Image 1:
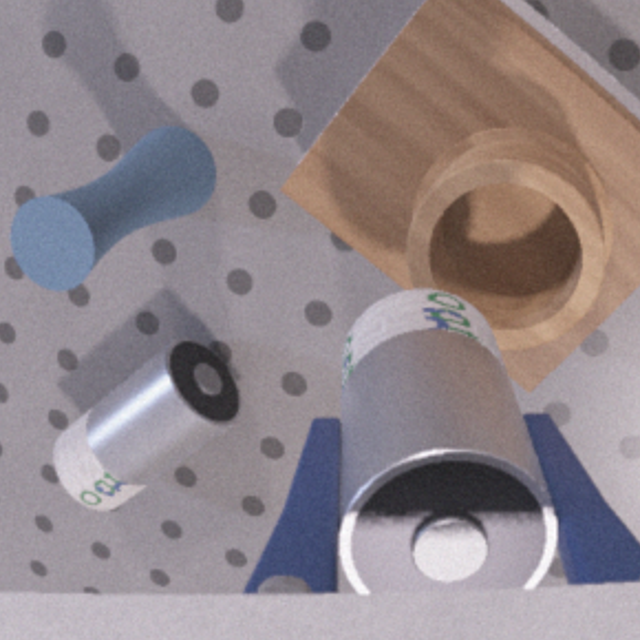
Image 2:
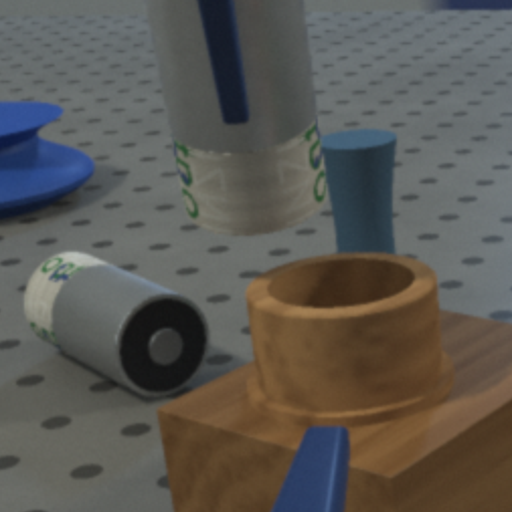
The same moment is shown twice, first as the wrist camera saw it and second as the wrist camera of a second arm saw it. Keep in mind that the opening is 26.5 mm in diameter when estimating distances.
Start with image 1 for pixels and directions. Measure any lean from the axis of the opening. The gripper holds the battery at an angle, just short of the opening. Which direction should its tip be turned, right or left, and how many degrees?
Right, 13 degrees
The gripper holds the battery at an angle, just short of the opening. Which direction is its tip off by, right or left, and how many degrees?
Left, 13 degrees
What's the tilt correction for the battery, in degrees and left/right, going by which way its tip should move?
13° right
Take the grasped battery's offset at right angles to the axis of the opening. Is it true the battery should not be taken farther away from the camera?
Yes
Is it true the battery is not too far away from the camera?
No
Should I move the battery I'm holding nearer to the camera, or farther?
I should move it nearer.
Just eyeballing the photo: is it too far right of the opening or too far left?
It's too far left.
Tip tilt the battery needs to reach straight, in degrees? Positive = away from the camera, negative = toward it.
-3°
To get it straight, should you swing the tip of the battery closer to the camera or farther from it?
closer
